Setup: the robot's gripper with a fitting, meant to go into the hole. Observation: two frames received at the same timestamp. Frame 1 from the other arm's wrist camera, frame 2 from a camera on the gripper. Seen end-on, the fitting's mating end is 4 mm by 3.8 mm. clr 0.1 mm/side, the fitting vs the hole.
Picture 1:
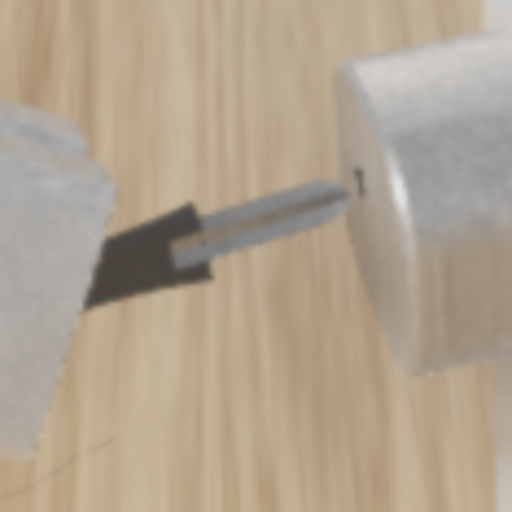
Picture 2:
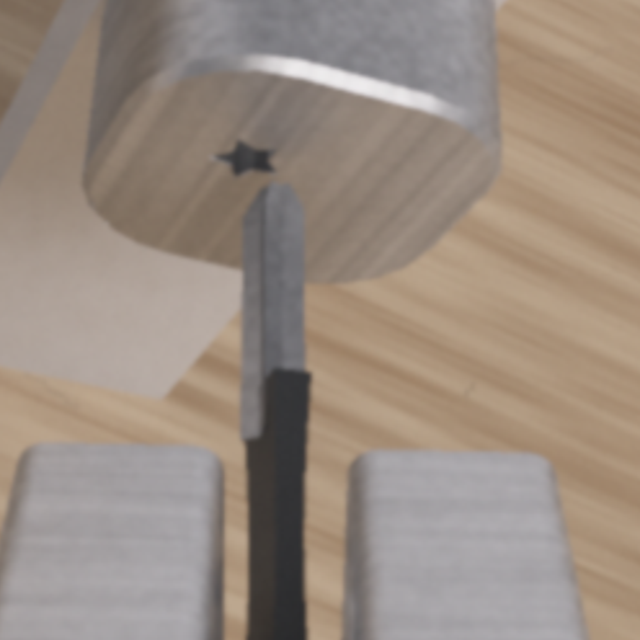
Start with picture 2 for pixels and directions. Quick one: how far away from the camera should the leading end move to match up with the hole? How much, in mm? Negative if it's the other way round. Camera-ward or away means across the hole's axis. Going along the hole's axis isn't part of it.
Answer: -0.6

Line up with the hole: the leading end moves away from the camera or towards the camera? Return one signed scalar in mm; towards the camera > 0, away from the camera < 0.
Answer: +0.6

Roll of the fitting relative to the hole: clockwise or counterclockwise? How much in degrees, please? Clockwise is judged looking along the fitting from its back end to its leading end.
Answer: 6° counterclockwise

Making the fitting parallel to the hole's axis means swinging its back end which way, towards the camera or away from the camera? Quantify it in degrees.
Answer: 5° towards

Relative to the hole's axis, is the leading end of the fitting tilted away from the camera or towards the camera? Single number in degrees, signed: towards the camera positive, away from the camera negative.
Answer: +5

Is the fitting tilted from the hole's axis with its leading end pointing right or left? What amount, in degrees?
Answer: 2° left
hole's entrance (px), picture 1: (359,180)
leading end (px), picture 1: (348,195)
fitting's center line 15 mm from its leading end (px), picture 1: (181,247)
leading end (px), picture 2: (276,188)
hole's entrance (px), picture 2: (248,160)
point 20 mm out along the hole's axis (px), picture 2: (231,465)
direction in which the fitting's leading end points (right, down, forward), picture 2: [0.01, -0.85, 0.53]
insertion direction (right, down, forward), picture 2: [0.04, -0.80, 0.60]
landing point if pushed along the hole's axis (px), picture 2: (277,166)
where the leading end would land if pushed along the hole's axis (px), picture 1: (365,192)

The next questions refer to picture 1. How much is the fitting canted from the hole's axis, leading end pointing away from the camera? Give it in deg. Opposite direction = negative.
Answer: +1
